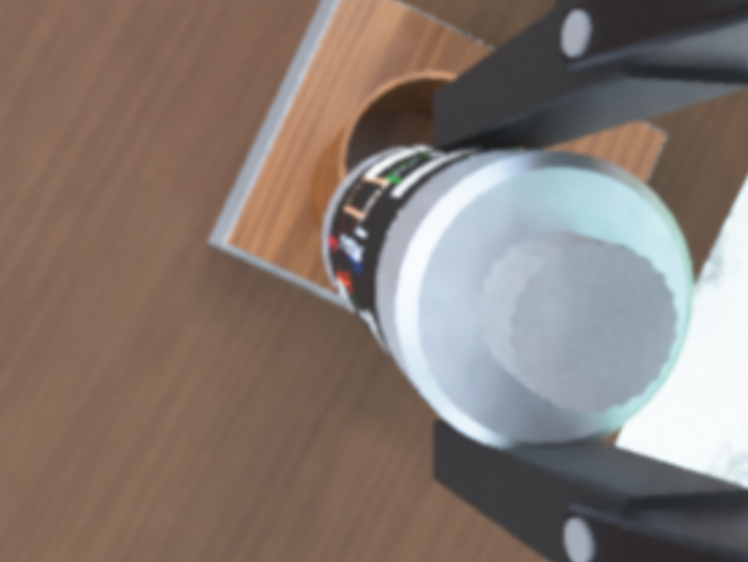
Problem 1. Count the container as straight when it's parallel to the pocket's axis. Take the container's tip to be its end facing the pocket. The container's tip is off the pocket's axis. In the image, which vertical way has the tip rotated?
Up

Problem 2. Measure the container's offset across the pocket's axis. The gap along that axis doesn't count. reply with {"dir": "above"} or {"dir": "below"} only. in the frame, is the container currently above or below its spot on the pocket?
{"dir": "below"}

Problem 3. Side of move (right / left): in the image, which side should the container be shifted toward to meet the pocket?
Right
